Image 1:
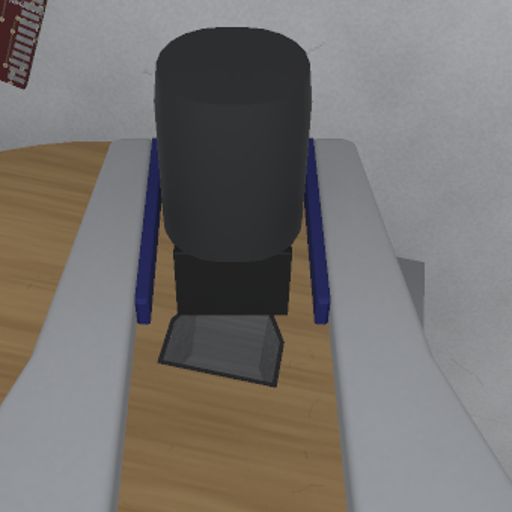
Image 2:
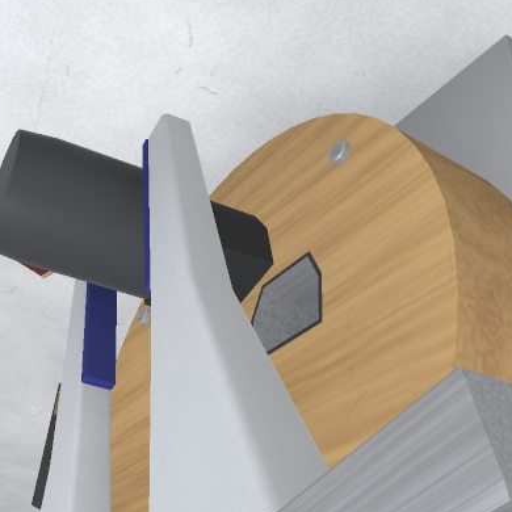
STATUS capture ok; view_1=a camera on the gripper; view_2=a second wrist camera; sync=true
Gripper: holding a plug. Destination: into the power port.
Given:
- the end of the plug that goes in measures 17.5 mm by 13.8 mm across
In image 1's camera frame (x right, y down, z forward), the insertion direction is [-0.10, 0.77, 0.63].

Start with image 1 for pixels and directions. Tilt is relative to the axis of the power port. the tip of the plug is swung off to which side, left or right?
right
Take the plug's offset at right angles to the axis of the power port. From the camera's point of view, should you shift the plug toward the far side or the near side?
The near side
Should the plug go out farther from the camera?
No
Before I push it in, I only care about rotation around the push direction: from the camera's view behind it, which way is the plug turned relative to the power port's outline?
Counterclockwise
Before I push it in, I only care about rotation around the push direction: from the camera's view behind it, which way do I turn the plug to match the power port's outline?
Clockwise
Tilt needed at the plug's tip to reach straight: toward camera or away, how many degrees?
Toward, 4°
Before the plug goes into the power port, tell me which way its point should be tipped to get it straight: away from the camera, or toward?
Toward
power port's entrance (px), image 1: (225, 338)
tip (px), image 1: (232, 282)
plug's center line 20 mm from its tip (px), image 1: (232, 196)
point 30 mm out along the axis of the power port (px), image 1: (244, 203)
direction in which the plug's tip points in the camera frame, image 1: [-0.01, 0.73, 0.68]
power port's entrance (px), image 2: (284, 305)
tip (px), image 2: (242, 266)
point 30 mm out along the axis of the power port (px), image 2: (133, 236)
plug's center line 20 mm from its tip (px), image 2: (137, 233)
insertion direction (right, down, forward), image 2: [0.87, 0.40, 0.30]
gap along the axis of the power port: 8.7 mm
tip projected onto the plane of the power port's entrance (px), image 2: (283, 285)
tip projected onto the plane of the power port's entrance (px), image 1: (227, 317)
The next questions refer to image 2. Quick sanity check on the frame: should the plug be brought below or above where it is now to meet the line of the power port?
Below
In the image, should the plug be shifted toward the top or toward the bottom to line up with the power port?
Toward the bottom
